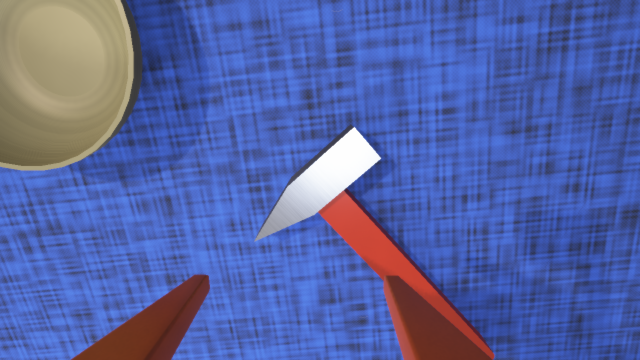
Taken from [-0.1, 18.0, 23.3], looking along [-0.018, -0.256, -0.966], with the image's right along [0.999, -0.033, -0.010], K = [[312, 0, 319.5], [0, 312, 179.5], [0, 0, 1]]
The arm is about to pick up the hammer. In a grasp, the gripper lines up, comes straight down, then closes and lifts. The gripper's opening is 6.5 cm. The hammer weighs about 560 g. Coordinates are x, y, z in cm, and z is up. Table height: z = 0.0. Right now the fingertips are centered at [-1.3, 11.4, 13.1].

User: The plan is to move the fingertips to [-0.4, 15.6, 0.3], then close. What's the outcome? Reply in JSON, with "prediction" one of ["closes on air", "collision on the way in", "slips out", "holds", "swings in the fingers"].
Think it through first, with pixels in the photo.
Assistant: Open fingertips: [275, 130] and [363, 130]
Their height above the table: 0.3 cm
Way in: clear.
The fingers overlap it by 2.4 cm from their tips.
They meet a corner or a slope.
That's too steep for friction to hold.
Answer: {"prediction": "slips out"}
